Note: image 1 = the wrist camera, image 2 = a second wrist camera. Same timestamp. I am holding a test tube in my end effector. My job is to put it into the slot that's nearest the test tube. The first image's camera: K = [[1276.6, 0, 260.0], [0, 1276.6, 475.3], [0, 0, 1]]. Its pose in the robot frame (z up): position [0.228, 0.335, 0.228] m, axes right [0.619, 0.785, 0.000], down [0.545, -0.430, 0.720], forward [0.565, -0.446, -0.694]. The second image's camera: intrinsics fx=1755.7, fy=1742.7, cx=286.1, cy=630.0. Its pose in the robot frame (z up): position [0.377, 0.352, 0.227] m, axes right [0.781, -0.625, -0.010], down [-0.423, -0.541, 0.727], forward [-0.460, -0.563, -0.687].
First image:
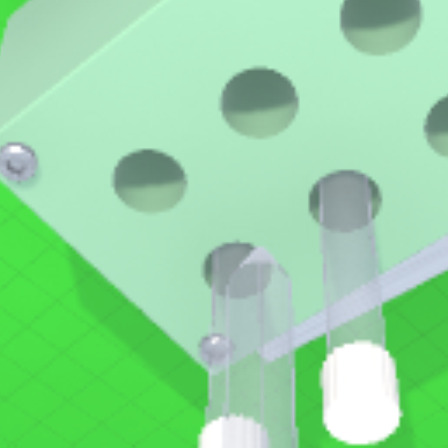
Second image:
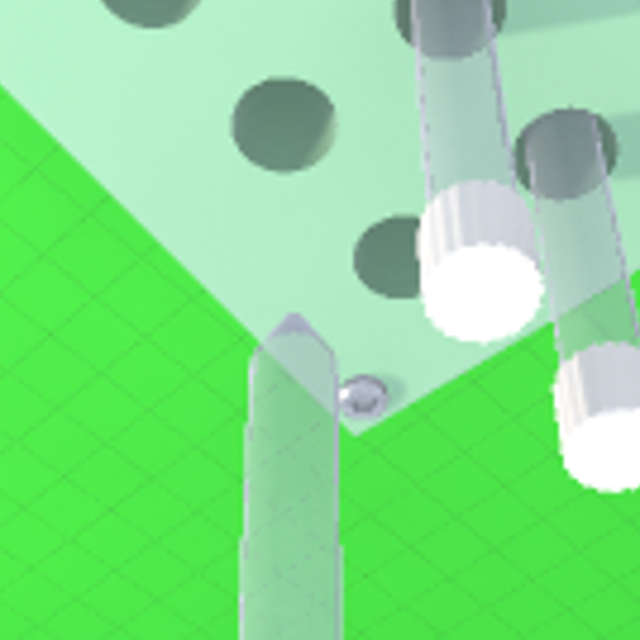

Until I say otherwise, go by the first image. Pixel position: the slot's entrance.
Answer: (259, 103)
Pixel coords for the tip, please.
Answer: (260, 253)
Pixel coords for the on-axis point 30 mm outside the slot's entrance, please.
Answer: (259, 214)
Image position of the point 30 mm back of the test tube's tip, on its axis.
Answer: (260, 401)
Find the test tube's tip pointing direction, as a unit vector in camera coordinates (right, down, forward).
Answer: [0.00, -0.72, 0.70]
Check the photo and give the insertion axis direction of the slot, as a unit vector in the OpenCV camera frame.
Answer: [0.00, -0.72, 0.69]
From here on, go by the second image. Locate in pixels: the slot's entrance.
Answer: (284, 126)
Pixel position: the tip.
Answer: (294, 320)
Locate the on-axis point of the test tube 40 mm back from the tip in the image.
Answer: (290, 606)
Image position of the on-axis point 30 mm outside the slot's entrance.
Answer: (281, 279)
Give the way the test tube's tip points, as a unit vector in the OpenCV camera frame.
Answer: [0.01, -0.73, 0.69]
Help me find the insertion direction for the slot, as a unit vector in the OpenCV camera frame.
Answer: [0.01, -0.73, 0.69]
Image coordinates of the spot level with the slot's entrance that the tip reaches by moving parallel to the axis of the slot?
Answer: (296, 125)
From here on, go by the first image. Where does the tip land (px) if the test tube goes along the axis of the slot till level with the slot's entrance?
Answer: (260, 111)
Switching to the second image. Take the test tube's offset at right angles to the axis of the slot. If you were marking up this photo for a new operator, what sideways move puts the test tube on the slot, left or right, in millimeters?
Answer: Left, 1.4 mm
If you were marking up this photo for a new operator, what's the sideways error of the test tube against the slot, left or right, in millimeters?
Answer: Right, 1.4 mm
